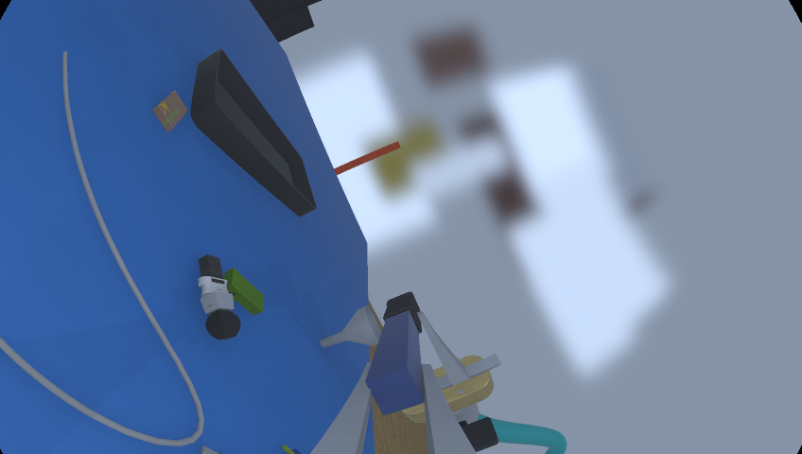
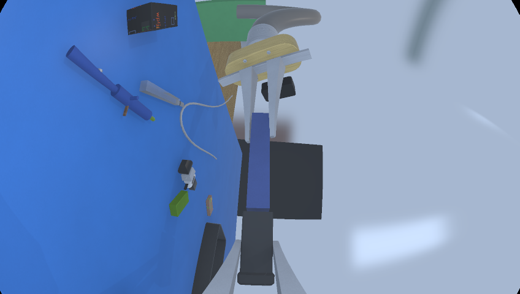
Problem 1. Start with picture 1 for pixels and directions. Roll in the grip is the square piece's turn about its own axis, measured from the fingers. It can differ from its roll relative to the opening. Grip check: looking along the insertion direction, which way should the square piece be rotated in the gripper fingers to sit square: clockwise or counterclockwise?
Clockwise
